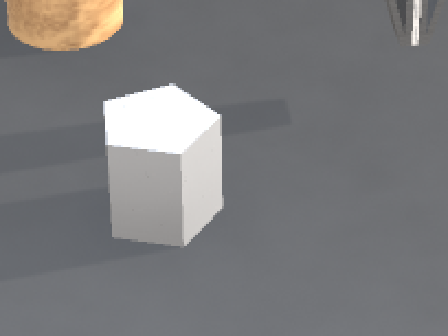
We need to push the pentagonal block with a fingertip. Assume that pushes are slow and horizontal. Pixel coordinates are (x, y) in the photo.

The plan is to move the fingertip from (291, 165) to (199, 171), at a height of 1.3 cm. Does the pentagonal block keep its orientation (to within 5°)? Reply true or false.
true
